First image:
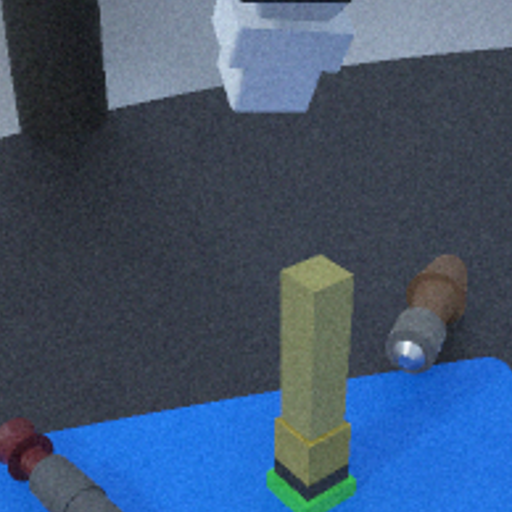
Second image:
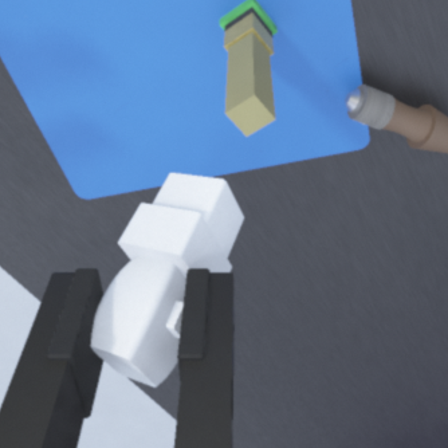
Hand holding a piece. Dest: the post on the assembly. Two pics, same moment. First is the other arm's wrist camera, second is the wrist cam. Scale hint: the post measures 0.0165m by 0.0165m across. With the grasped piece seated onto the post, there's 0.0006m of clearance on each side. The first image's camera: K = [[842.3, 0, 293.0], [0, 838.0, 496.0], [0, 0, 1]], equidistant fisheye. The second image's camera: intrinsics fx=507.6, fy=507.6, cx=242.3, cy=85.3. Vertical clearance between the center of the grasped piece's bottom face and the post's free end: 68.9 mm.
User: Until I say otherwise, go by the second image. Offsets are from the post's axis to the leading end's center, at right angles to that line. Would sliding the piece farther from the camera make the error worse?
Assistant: No
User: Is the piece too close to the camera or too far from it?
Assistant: Too close
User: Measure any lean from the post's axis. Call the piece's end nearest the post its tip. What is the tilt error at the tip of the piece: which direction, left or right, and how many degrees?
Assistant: Right, 20°
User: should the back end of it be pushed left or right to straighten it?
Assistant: right
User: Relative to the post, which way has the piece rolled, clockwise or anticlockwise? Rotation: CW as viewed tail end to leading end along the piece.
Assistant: clockwise
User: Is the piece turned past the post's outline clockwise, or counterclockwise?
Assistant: clockwise
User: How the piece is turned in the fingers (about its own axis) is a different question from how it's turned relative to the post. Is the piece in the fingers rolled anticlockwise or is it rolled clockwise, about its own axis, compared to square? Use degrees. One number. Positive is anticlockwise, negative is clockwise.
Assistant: +18
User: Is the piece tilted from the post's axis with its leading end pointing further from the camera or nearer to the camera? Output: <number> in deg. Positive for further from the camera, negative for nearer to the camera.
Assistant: -15
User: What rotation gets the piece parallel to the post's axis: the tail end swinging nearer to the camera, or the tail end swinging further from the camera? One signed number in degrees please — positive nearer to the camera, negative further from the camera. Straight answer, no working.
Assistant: +15
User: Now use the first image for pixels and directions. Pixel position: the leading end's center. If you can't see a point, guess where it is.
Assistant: (261, 86)
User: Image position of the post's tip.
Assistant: (317, 272)
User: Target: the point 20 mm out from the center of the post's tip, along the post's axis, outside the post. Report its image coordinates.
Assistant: (319, 218)
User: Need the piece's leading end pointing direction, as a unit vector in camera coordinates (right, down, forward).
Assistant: [-0.26, 0.36, 0.90]
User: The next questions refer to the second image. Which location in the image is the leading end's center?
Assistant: (207, 195)
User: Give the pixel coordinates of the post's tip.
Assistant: (250, 116)
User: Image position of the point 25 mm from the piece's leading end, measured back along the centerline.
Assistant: (172, 267)
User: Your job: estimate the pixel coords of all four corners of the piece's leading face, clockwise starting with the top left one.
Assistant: (168, 171), (225, 178), (245, 219), (191, 210)
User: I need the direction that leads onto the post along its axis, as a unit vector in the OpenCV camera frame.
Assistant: [0.00, -0.52, 0.86]
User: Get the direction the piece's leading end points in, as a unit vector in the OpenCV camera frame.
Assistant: [0.35, -0.67, 0.65]
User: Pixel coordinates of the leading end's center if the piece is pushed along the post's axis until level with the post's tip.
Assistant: (216, 83)
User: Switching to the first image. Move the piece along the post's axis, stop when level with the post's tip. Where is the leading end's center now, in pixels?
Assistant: (264, 298)
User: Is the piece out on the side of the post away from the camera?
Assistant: No
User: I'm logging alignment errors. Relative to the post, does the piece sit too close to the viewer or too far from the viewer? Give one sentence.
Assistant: It sits too close to the viewer.
